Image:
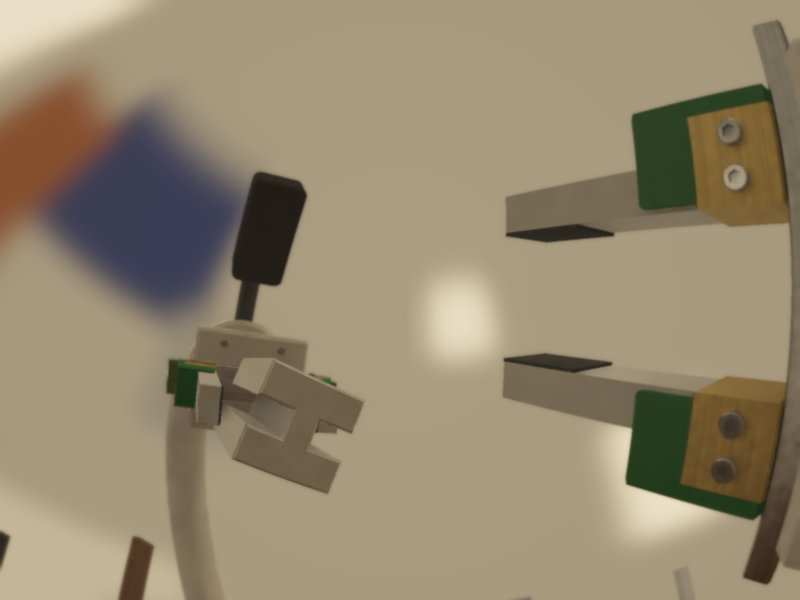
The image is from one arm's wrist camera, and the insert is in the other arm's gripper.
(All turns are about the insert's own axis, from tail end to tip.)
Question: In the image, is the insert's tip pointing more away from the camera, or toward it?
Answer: Toward
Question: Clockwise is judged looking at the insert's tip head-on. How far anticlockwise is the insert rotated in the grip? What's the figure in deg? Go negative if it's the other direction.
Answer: -19
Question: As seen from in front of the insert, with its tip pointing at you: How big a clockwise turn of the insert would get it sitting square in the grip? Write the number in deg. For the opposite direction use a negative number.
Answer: -19
